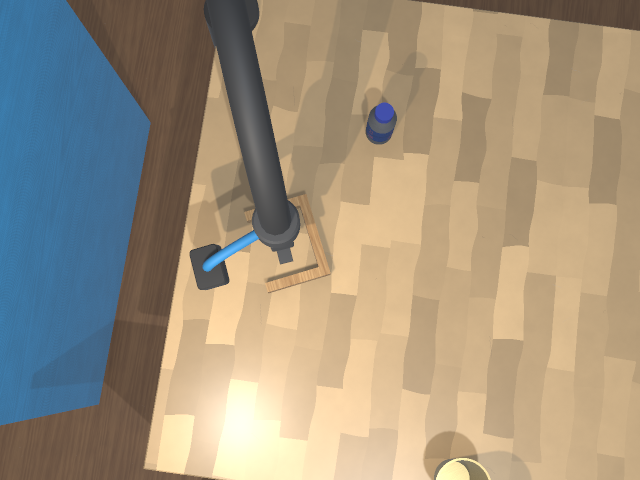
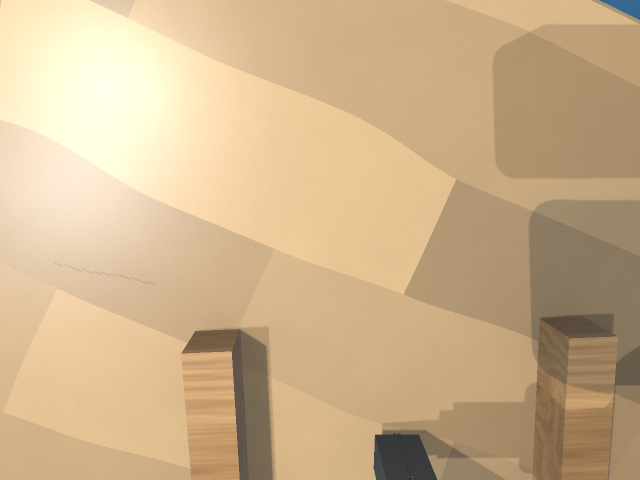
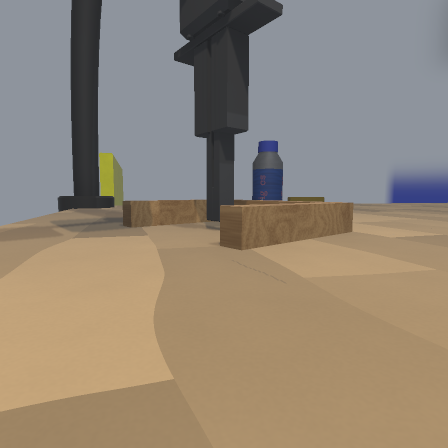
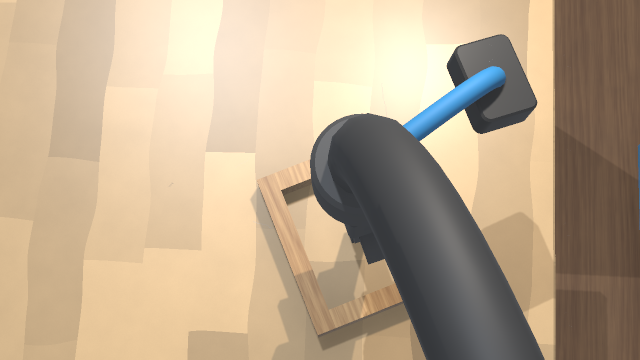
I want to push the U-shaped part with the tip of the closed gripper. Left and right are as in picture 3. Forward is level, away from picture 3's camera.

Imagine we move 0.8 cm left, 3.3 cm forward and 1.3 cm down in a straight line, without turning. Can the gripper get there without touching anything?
No.
